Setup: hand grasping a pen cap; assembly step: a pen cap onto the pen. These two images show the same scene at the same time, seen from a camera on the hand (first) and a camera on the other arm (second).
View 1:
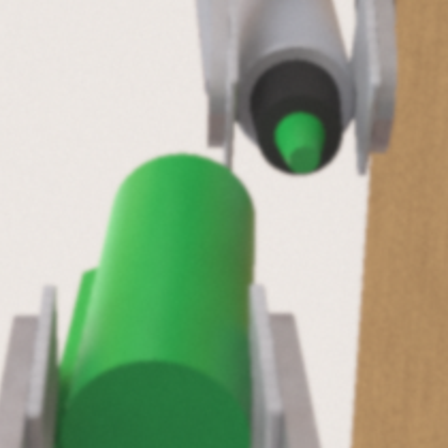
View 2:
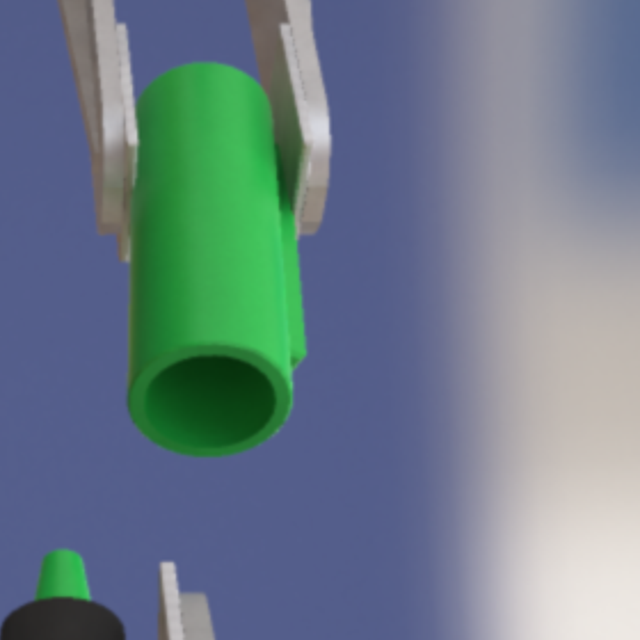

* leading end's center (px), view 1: [183, 219]
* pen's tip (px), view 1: [303, 160]
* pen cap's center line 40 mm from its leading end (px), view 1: [162, 391]
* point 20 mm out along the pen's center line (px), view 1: [313, 223]
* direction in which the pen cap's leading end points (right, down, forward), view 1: [0.07, -0.46, 0.88]
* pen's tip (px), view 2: [62, 562]
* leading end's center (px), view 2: [209, 403]
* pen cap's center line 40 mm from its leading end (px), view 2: [203, 168]
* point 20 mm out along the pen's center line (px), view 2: [61, 415]
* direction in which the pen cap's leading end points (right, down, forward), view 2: [-0.04, 0.77, -0.64]
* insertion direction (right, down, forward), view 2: [0.00, 0.77, -0.64]
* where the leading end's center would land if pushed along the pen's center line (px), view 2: [222, 558]
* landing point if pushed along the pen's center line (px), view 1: [185, 153]
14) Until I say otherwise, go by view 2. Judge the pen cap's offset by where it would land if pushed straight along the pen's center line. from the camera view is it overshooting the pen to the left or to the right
to the right
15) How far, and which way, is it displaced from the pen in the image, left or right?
16 mm right
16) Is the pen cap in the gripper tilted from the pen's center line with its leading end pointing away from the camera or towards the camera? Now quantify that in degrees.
0°
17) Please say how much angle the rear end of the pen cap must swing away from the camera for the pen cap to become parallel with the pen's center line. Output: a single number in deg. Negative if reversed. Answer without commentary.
0
